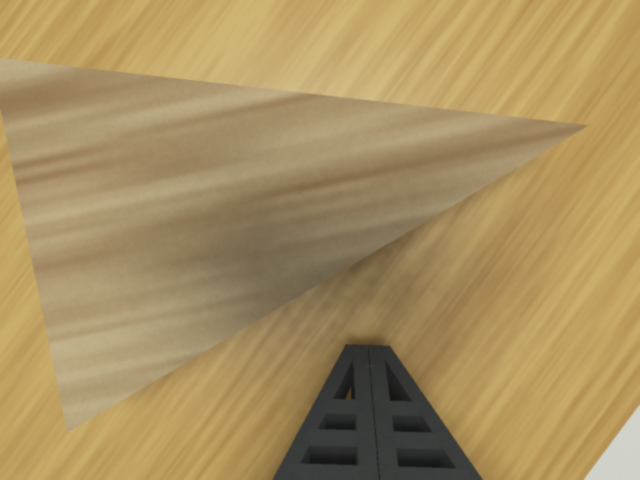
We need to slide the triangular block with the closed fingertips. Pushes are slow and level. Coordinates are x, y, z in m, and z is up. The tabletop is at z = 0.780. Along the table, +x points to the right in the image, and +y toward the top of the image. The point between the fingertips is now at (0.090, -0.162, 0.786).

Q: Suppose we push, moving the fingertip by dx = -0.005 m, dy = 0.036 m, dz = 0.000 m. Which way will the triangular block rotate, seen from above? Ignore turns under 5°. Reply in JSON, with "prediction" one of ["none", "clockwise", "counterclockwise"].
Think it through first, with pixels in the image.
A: The push goes from (366, 357) to (345, 191).
In the image, it goes mostly up.
The center of mass is at (227, 209). Projected to the push's height, it's at (232, 211).
The push's line passes right of the center of mass.
Pushing up, right of the center of mass, turns it counterclockwise.
Answer: {"prediction": "counterclockwise"}
